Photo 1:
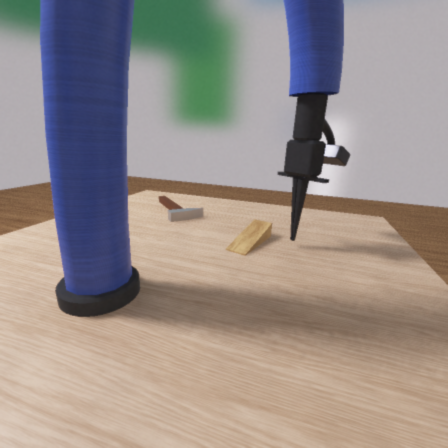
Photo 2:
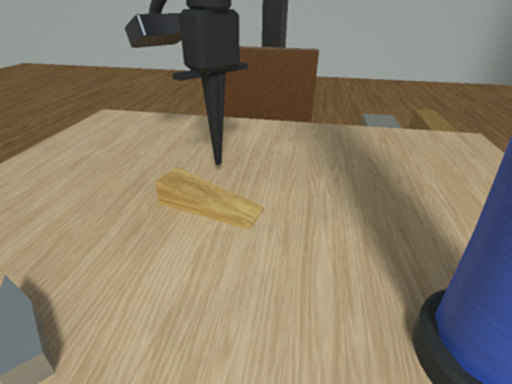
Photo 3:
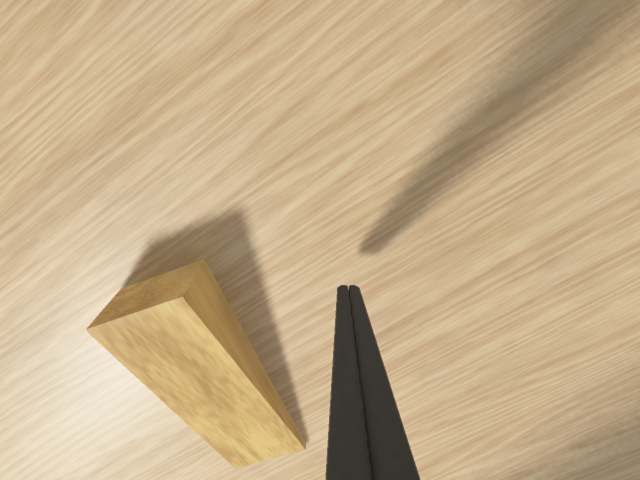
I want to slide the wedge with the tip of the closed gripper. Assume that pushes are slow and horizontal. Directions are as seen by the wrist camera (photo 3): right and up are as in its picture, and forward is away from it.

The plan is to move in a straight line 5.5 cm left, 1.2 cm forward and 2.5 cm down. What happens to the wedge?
It slides, and turns counterclockwise by about 10° (seen from above).

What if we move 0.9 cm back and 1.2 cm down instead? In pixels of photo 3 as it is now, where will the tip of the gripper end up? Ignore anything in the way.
(349, 326)

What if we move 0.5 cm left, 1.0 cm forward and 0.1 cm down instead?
(334, 290)

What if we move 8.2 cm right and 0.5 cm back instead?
(574, 291)

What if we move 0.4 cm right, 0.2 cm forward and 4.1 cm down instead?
(357, 396)
